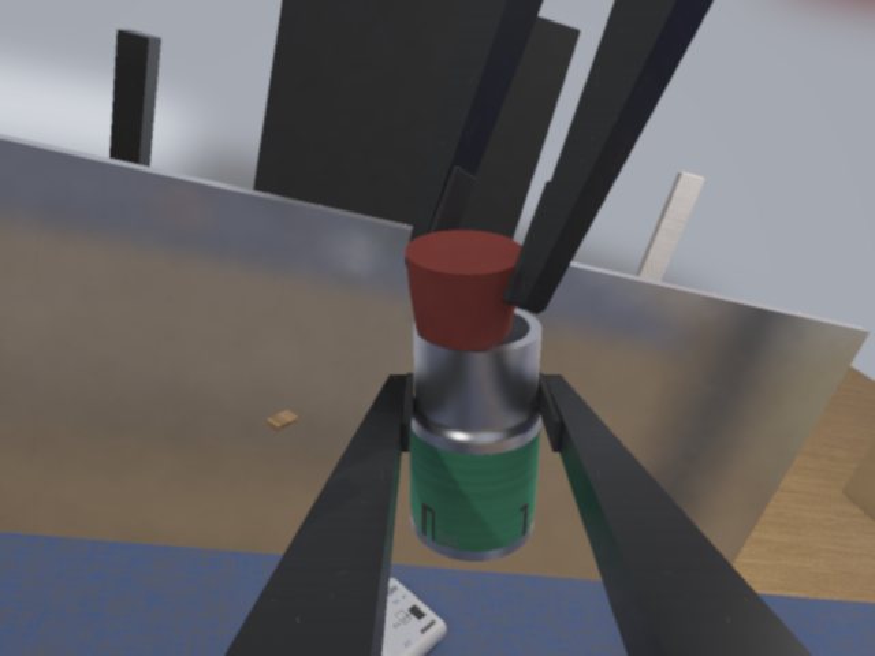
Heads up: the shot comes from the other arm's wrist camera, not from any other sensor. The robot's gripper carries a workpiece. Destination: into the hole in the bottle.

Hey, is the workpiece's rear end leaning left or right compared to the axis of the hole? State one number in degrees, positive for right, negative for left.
1
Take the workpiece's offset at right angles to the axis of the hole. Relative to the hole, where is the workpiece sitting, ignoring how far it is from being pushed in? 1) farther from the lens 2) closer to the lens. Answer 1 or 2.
2
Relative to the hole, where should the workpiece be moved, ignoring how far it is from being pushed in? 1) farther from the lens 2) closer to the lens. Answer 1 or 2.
1
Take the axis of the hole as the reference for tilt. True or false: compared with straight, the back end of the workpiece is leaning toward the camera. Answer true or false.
true
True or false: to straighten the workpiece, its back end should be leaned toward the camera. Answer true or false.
false
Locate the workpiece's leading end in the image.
(462, 325)
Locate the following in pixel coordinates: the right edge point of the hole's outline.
(530, 326)
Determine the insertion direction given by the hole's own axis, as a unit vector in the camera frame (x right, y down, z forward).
[0.00, 0.92, 0.39]
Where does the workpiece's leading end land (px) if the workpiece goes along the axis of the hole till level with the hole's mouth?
(462, 330)
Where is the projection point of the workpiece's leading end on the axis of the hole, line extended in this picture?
(477, 320)
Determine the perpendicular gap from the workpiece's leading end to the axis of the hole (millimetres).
5.9
